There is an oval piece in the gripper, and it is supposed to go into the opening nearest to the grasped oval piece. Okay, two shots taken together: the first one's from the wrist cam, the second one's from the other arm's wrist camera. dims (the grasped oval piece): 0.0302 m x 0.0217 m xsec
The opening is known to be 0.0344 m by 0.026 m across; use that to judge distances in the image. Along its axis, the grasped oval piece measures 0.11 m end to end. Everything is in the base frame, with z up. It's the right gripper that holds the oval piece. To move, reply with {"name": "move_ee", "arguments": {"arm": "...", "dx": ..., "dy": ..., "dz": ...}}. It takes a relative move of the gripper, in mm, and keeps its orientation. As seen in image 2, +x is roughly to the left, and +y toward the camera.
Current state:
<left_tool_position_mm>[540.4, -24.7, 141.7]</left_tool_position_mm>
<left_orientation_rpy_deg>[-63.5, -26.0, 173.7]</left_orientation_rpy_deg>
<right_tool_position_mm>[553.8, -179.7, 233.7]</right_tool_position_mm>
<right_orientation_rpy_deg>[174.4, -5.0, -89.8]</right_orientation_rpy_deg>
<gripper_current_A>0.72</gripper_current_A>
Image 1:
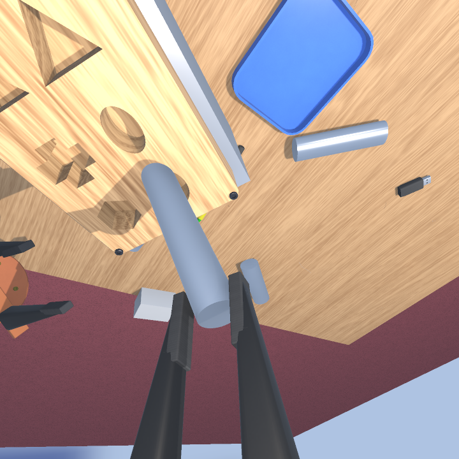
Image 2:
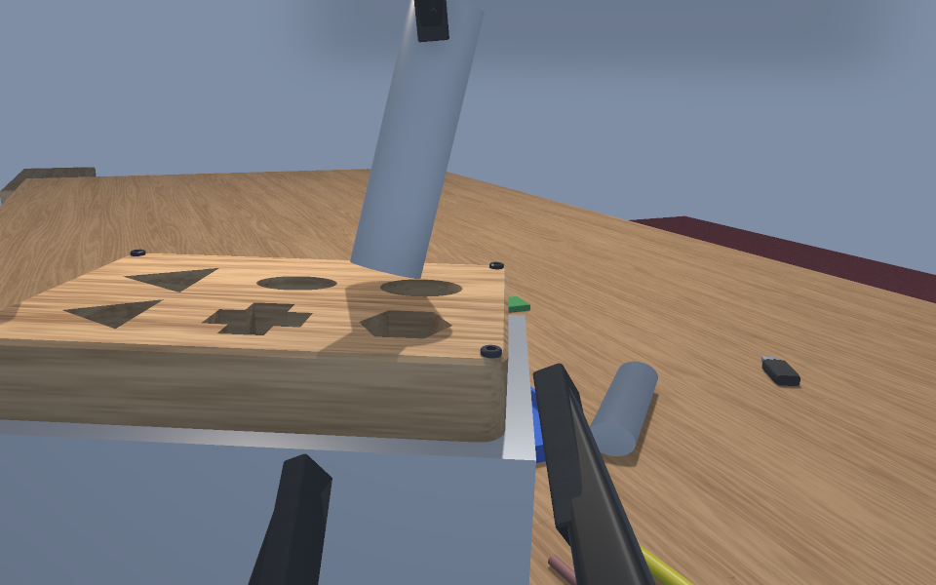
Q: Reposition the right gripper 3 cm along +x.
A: {"name": "move_ee", "arguments": {"arm": "right", "dx": 30.0, "dy": 0.0, "dz": 0.0}}
